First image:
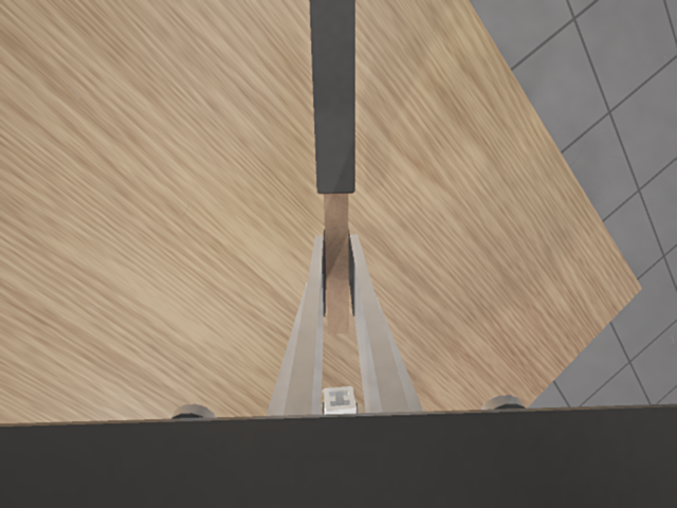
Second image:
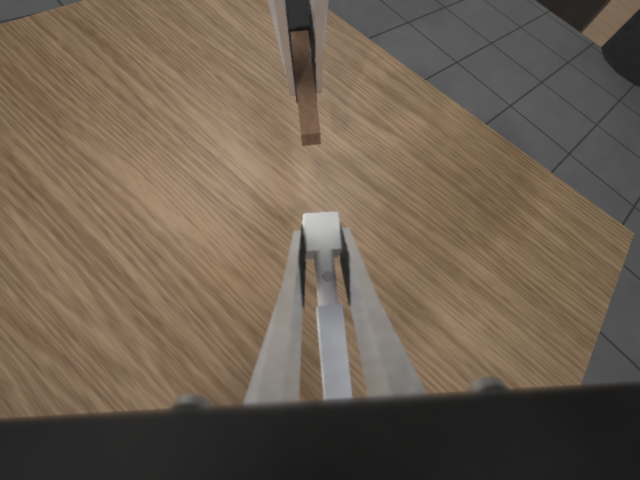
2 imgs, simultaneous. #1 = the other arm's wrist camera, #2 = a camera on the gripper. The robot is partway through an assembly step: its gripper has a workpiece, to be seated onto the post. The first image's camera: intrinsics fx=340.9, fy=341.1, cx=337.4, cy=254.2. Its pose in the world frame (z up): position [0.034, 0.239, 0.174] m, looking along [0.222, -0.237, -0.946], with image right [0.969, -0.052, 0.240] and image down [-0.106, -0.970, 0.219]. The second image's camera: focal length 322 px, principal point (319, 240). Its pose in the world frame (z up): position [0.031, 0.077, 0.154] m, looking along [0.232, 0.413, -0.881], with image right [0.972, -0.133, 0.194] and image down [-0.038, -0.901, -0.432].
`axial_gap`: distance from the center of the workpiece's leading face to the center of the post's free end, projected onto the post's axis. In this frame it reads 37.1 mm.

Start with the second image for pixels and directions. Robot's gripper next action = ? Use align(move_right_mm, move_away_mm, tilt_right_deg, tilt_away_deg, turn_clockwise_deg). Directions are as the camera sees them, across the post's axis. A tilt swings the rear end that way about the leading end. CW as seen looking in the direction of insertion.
align(0.1, 0.4, 1, 0, -4)

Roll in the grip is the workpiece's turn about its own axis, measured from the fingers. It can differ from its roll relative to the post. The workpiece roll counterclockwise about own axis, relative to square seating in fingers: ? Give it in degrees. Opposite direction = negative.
-4
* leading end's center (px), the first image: (339, 398)
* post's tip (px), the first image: (338, 327)
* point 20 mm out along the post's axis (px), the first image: (339, 366)
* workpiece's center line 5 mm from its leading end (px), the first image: (339, 406)
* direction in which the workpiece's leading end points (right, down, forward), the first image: [0.00, -0.93, -0.37]
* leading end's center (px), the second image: (319, 218)
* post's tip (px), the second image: (311, 139)
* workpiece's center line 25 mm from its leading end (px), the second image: (325, 279)
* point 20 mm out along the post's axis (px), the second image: (315, 180)
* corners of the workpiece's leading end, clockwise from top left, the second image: (302, 213), (338, 210), (334, 222), (302, 225)
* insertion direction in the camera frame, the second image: [-0.10, -0.95, 0.28]
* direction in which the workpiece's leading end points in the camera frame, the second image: [-0.09, -0.96, 0.28]
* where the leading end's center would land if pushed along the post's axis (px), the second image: (310, 139)
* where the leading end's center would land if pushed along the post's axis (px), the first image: (338, 328)
